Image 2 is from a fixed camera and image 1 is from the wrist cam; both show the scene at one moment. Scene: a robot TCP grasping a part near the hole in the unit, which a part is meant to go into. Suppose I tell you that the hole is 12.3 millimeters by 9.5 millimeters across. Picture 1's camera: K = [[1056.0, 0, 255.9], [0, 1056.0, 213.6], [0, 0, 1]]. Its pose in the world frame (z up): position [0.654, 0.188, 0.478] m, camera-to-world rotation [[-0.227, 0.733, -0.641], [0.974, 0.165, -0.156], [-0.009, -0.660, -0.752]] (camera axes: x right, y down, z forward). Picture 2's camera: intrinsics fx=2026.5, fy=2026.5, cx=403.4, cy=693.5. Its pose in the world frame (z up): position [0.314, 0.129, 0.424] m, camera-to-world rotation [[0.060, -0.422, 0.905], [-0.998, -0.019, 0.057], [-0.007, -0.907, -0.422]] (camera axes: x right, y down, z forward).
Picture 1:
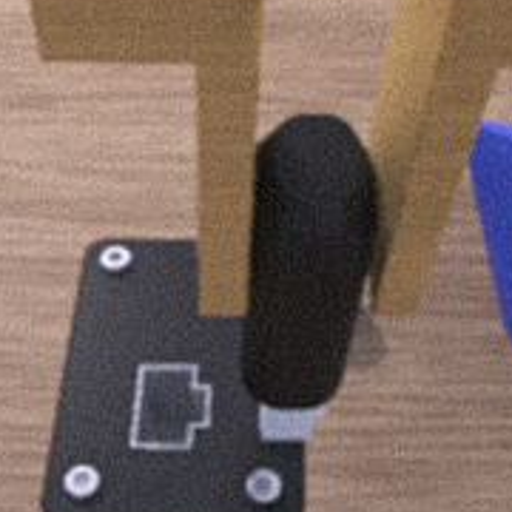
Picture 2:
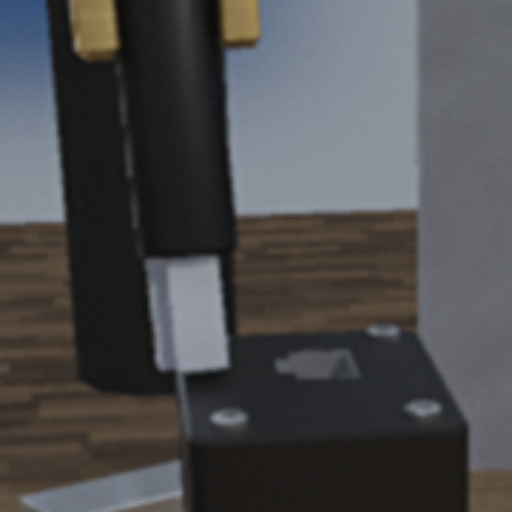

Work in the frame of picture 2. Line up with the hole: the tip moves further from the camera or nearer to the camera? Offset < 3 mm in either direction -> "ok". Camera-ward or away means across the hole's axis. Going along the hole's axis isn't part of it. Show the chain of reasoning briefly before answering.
Picture 2: tip at [199, 364], hole at [323, 364]
Picture 1: tip at [283, 400], hole at [164, 405]
Let g be the gap along the axis, d the offset away from picture 2's camera, and s the offset to the right in picture 2
s ≈ -16.7 mm
In picture 2 it looks 0.3 mm out along the axis: 0.96 g + 0.27 d + 0.01 s = 0.3
In picture 1 it looks -2.0 mm out along the axis: 0.52 g - 0.82 d + 0.23 s = -2.0
Solving: g = 0.9 mm, d = -1.6 mm
=> ok

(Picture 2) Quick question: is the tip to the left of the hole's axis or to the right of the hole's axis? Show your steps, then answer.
Tip at [199, 364], hole at [323, 364]
Gap along the axis ≈ 0.9 mm
Pushed straight in, it lands at [200, 371]
Its miss has a component of 123.5 px to the left
Scale that way ≈ 7.4 px/mm
Offset = 123.5 / 7.4 = 16.7 mm
=> Left

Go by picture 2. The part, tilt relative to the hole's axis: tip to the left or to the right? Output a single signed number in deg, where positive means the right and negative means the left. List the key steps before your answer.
Tip at [199, 364]
30 mm back along its center line: [175, 134]
If it were straight, that would be at [188, 136]
The difference has a component of 13.1 px to the left
At about 7.78 px/mm, that's 13.1 / 7.78 = 1.7 mm
Its upper end leans asin(1.7 / 30) = 3° that way, so its tip points to the right
=> 3

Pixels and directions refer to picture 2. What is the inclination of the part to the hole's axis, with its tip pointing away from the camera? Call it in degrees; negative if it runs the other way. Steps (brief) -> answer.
If it were straight, the part would be seen about 74° from end-on
It's seen about 81° from end-on
Its upper end leans 81 - 74 = 7° further from the camera, so its tip points nearer to the camera
=> -7

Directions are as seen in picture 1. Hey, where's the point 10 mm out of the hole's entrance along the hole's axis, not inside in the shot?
[159, 366]

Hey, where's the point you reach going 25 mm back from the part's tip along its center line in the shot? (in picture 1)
[295, 314]

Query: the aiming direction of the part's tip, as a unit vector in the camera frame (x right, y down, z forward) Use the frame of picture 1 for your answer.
[-0.04, 0.56, 0.82]

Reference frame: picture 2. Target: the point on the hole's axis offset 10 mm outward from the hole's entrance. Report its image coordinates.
[321, 291]

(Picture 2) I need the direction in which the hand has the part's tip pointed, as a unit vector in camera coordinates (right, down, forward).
[0.07, 0.95, 0.32]

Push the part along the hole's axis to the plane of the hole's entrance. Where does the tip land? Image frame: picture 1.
[283, 404]

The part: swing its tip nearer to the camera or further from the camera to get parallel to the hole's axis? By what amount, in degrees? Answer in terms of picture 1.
7 degrees nearer

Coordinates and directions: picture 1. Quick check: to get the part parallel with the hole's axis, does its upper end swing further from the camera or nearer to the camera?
Further

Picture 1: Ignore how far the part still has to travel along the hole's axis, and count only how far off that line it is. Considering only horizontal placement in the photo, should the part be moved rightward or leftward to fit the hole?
It should be moved leftward.

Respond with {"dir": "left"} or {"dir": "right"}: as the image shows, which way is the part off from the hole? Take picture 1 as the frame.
{"dir": "right"}
